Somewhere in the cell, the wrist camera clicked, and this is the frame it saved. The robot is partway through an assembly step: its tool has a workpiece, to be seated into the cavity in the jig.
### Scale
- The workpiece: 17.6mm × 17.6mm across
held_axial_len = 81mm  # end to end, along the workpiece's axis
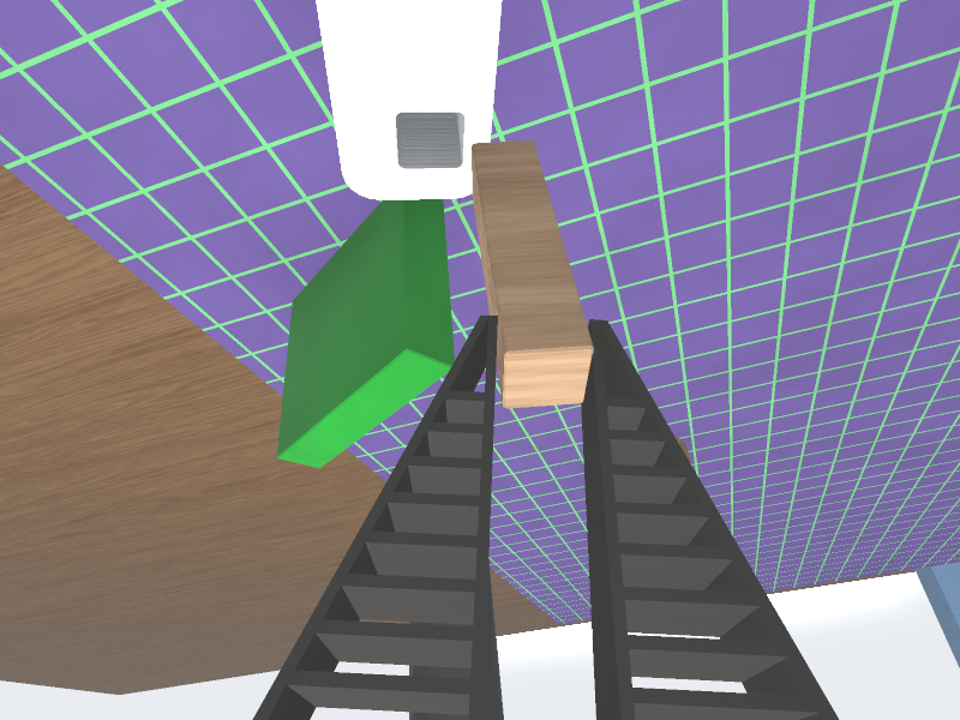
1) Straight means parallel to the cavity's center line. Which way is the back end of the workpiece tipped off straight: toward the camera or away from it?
The back end is tipped toward the camera.
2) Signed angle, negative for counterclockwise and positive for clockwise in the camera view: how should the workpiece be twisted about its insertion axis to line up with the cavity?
3°
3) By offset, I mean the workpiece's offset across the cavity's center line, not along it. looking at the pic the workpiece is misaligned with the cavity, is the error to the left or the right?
to the right
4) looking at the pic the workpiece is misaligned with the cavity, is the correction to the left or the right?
to the left
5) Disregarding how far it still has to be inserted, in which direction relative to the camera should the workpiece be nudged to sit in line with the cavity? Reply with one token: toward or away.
toward
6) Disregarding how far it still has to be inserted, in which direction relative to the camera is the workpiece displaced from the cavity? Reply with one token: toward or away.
away
